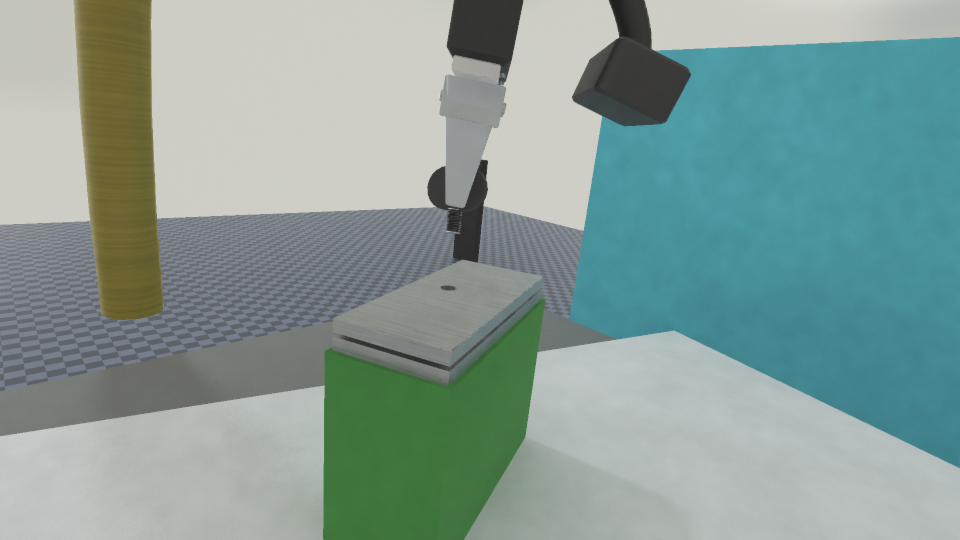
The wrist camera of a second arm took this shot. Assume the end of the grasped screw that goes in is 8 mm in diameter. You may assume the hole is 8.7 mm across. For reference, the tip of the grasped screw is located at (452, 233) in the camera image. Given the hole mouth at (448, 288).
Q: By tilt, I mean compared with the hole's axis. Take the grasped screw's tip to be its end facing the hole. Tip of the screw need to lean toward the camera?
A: No
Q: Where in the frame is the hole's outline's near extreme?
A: (448, 290)
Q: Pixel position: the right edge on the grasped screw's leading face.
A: (460, 234)
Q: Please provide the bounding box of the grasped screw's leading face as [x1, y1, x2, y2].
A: [445, 232, 460, 234]
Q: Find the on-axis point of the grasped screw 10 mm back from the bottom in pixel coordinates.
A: (454, 213)
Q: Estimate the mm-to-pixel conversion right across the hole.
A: 1.9
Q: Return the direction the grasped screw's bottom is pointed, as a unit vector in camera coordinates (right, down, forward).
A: [-0.10, 1.00, 0.00]
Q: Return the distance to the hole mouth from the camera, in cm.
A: 25.9 cm
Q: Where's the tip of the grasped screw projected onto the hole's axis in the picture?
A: (453, 232)
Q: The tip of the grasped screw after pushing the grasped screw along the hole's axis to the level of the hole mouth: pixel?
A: (448, 288)
